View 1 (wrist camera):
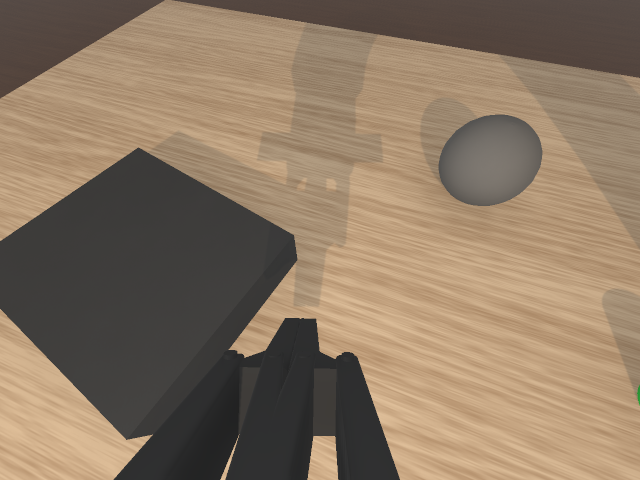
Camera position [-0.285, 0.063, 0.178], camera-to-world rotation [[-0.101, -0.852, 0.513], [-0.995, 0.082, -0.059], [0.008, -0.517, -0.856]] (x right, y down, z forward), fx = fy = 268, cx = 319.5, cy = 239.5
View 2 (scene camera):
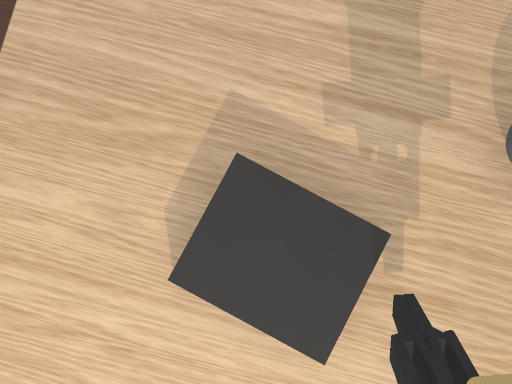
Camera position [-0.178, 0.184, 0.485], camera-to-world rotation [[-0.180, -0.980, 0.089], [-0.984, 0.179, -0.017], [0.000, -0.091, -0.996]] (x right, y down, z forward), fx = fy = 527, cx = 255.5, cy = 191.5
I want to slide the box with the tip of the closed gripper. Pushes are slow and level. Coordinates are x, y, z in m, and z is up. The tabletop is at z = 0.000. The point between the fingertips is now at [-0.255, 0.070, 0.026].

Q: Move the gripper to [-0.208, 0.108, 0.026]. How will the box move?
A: It slides, and turns counterclockwise by about 10° (seen from above).
